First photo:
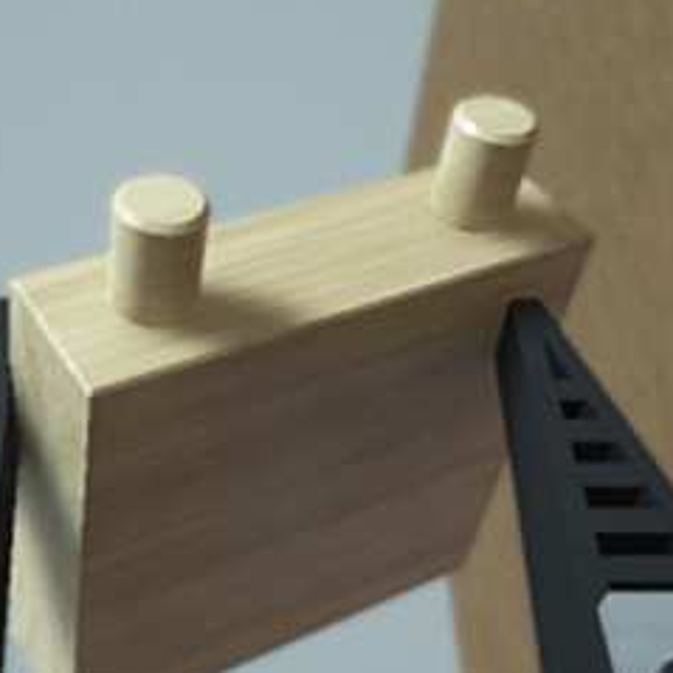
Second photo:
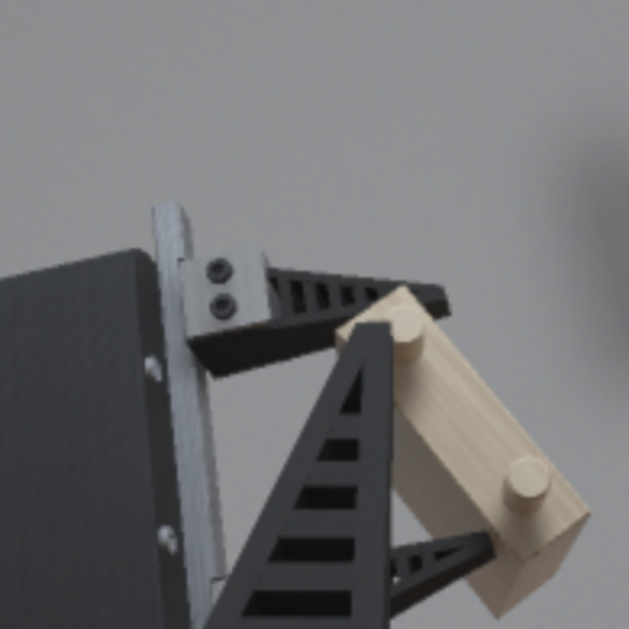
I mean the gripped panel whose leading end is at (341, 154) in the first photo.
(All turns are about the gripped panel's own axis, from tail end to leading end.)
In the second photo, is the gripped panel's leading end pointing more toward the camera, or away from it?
toward
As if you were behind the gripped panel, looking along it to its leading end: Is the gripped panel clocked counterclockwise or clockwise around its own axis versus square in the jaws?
clockwise
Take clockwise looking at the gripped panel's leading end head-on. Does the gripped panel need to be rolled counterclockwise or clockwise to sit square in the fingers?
clockwise
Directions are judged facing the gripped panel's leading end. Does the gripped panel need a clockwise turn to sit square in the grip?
yes
